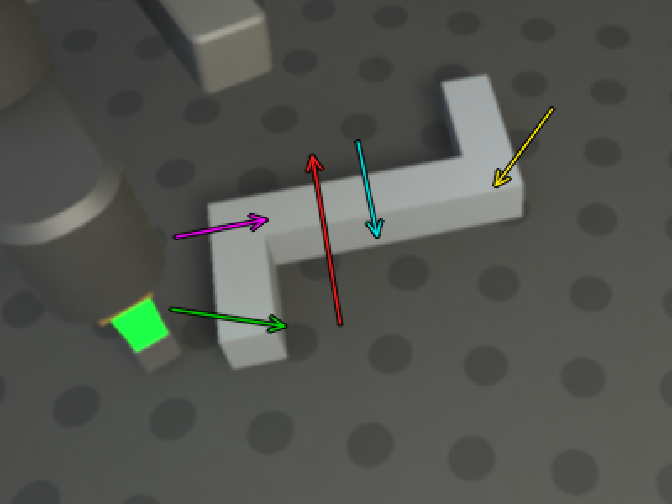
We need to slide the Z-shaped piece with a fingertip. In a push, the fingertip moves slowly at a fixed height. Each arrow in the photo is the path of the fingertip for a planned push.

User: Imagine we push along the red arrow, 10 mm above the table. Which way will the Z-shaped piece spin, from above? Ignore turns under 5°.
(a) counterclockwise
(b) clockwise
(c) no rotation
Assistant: b
